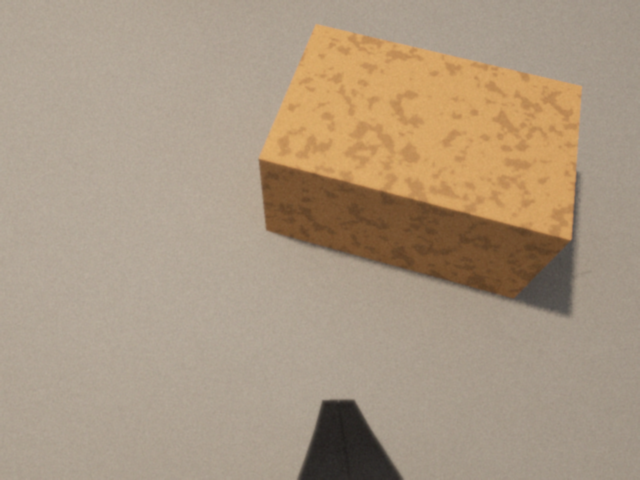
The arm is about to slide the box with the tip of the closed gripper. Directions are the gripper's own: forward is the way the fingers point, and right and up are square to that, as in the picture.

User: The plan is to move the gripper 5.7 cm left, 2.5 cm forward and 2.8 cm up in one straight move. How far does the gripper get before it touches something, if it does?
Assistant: All the way

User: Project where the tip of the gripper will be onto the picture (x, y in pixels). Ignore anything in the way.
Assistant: (121, 280)

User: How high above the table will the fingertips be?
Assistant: 2.1 cm

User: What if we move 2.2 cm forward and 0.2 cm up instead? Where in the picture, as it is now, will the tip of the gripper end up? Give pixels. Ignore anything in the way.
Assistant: (331, 369)

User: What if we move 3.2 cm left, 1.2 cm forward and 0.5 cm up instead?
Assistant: (211, 380)

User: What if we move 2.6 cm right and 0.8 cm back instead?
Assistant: (451, 439)
